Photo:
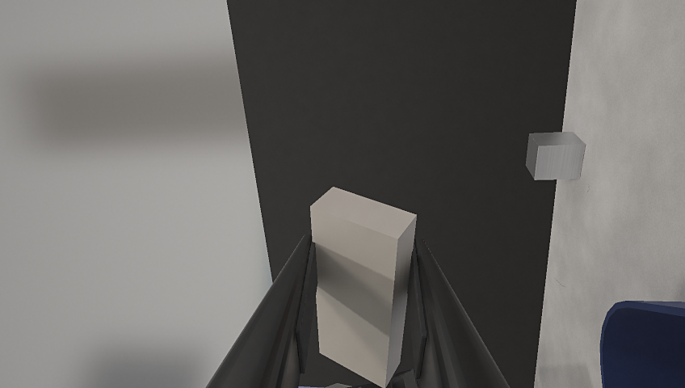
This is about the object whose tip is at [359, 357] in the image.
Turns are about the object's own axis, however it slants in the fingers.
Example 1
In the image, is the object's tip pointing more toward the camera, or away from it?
away

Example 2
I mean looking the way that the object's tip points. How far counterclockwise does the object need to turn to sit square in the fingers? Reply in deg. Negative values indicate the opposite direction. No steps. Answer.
29
